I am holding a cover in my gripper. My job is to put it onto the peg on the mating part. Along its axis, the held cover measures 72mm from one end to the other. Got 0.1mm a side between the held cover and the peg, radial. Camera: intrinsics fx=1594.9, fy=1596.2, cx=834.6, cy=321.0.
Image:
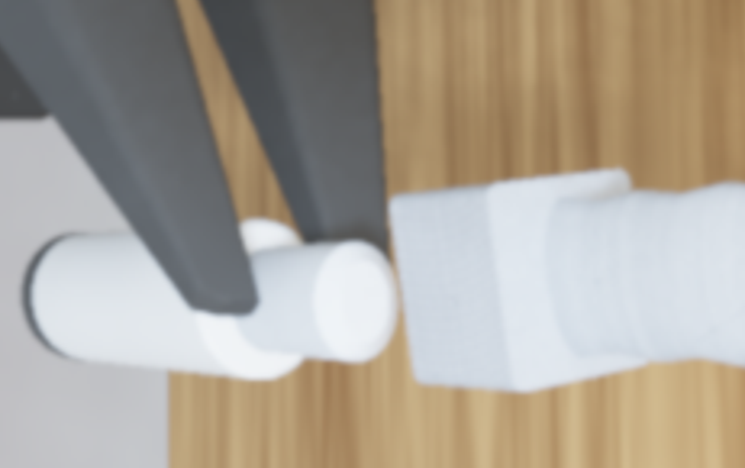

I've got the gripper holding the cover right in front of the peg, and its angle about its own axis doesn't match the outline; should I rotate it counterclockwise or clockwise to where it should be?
Rotate it 8° clockwise.

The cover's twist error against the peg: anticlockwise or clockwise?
The twist error is anticlockwise.

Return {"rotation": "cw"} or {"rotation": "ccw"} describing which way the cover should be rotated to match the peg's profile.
{"rotation": "cw"}

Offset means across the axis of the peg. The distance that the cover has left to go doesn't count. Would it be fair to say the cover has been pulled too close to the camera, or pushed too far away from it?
pushed

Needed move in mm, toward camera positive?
2.4 mm

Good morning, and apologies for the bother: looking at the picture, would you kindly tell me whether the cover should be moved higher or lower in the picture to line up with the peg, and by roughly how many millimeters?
Lower, by 2.4 mm

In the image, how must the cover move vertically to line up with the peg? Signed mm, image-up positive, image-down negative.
-2.4 mm
